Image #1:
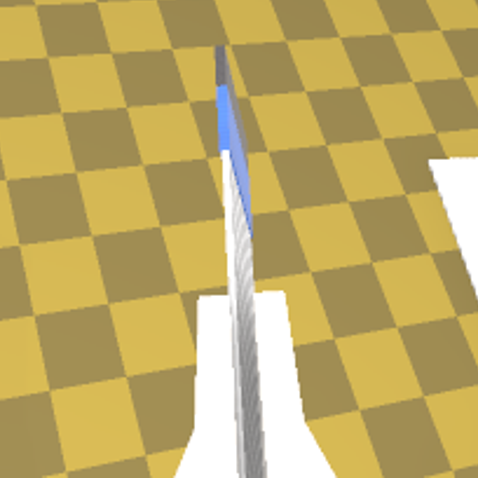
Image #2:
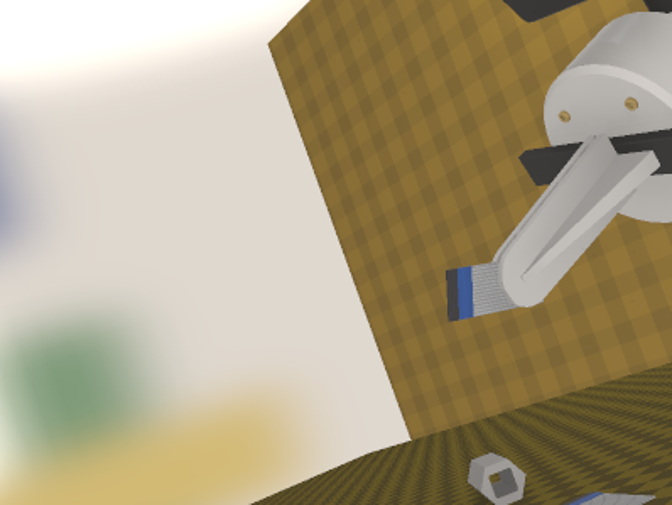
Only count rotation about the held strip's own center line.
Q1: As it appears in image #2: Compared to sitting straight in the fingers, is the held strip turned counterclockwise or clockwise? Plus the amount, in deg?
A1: clockwise, 5.1°
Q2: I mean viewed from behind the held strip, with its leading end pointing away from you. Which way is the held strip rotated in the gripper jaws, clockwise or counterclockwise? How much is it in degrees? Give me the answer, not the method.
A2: counterclockwise, 5.1°
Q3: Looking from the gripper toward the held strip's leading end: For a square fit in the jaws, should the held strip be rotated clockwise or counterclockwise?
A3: clockwise
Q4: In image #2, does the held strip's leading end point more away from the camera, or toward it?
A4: toward
